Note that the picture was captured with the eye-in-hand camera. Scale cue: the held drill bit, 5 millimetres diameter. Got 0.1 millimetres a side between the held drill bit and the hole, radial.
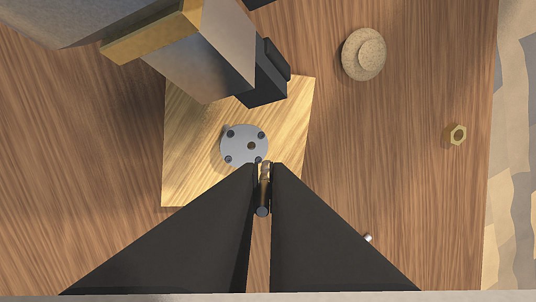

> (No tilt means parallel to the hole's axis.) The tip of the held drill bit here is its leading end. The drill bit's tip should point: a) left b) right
a
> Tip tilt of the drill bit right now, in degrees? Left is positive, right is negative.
-18°
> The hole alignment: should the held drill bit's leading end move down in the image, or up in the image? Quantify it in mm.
0.0 mm
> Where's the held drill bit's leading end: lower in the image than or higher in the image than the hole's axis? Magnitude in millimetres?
0.0 mm
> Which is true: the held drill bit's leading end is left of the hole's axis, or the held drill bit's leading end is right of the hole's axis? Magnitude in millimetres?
0.0 mm
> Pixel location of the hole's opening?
(251, 145)
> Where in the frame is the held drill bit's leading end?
(266, 162)
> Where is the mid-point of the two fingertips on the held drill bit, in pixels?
(264, 180)
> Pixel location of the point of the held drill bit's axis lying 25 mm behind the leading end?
(264, 180)
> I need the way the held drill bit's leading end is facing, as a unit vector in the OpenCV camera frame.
[0.00, -0.27, 0.96]
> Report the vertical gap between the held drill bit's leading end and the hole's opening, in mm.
31.1
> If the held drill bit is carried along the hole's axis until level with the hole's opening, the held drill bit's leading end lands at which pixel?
(251, 145)
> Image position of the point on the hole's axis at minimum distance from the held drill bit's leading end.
(266, 162)
